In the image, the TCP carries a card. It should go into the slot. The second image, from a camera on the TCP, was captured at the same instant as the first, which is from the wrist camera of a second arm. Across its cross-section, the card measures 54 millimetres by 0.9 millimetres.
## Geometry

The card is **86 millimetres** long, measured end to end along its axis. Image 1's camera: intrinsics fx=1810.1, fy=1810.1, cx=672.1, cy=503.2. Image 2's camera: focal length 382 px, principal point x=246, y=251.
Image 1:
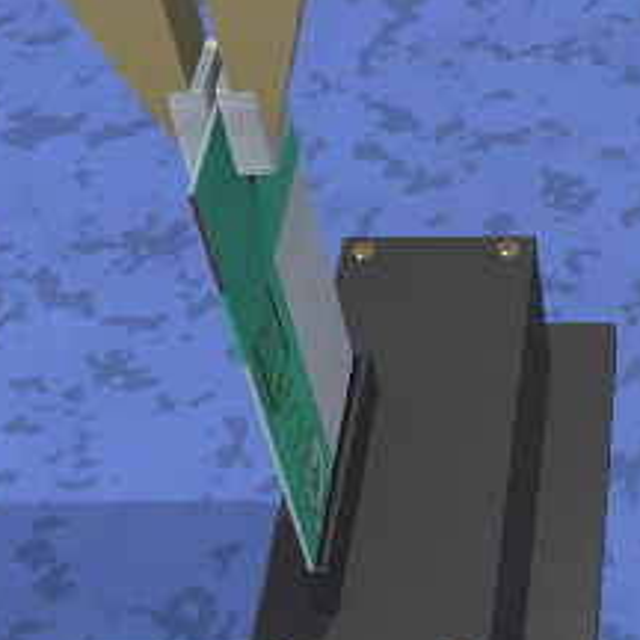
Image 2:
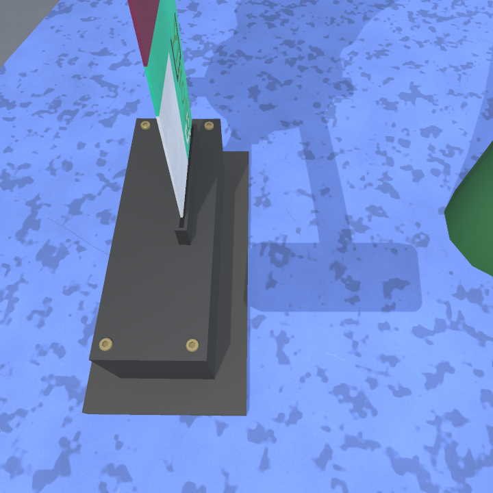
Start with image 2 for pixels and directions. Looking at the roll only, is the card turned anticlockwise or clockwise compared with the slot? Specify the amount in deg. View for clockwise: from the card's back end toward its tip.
1 degree anticlockwise
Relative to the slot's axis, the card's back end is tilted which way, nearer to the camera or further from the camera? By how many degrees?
0 degrees
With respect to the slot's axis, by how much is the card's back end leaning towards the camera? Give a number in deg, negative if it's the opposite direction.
0
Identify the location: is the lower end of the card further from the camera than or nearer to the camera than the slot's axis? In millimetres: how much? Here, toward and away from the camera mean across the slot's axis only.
2.7 mm further
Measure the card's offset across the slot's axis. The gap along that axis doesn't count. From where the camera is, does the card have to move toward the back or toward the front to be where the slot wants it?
front
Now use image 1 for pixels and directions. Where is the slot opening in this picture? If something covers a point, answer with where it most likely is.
x=336, y=454
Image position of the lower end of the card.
x=332, y=459
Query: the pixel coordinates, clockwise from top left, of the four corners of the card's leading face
x=347, y=363, x=352, y=363, x=315, y=565, x=310, y=565
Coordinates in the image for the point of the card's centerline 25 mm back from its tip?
x=305, y=364
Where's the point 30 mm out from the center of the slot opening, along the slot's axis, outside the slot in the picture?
x=307, y=338
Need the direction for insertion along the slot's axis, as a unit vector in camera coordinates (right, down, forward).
[0.03, 0.66, 0.75]
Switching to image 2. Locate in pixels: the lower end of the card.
x=186, y=165
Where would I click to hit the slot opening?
x=186, y=172
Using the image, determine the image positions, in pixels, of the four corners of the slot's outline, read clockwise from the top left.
x=189, y=127, x=193, y=127, x=183, y=225, x=179, y=225
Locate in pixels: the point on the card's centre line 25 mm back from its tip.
x=178, y=120
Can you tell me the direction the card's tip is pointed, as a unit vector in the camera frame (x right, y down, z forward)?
[-0.02, 0.47, 0.88]
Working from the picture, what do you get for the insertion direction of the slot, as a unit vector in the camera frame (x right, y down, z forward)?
[0.00, 0.46, 0.89]
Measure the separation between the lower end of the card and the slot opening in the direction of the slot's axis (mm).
1.6
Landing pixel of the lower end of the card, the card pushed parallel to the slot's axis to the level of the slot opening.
x=187, y=167
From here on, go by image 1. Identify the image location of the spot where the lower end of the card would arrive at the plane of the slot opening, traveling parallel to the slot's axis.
x=334, y=465
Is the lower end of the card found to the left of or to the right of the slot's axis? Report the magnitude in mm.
1.0 mm left
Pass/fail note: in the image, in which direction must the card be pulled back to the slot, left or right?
Right
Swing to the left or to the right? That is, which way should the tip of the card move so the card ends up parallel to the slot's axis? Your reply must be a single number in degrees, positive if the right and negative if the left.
-1
